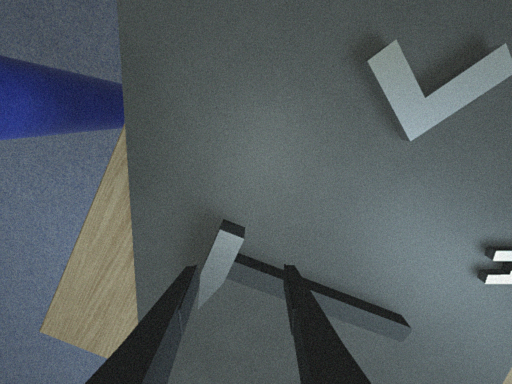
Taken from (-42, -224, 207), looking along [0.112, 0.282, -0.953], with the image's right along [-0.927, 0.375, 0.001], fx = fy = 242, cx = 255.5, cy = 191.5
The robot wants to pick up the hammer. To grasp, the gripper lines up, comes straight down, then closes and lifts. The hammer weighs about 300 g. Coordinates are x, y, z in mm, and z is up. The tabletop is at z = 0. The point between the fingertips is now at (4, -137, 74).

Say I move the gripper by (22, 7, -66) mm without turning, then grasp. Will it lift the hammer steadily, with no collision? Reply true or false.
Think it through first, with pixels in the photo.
Open fingertips: (196, 243) and (256, 242)
Their height above the table: 7 mm
Way in: clear.
The fingers overlap it by 15 mm from their tips.
Width at the pads: 31 mm
Once gripped, the pads press on it head-on.
Weight: about 300 g
Center of mass: (233, 264), 22 mm horizontally from the middle of where it's gripped
The pads can hold that.
Answer: true

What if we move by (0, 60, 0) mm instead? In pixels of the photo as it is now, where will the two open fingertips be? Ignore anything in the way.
(235, 341) and (312, 340)

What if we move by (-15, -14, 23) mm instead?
(203, 272) and (306, 271)
